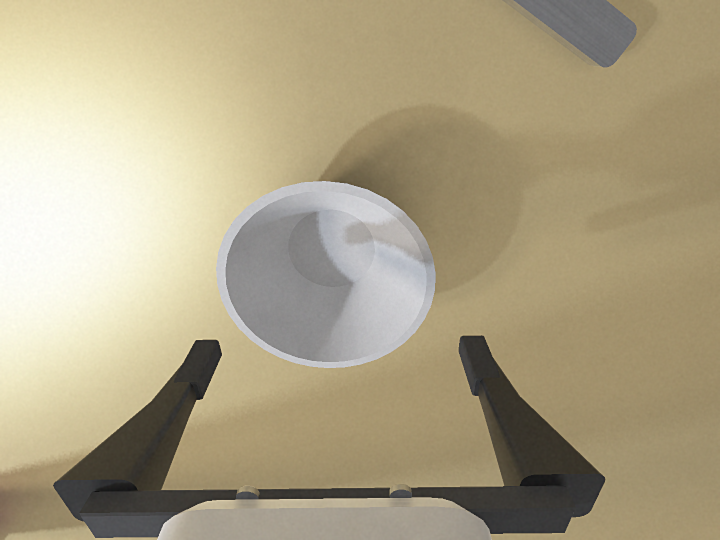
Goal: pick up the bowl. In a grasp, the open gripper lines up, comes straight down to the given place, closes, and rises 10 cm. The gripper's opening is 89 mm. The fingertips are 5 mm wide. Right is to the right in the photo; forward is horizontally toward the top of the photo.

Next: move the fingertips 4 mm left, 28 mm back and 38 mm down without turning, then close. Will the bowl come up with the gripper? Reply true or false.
false

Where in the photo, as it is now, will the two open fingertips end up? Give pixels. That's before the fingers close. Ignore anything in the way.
[245, 339] and [426, 336]

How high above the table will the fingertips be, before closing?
16 mm
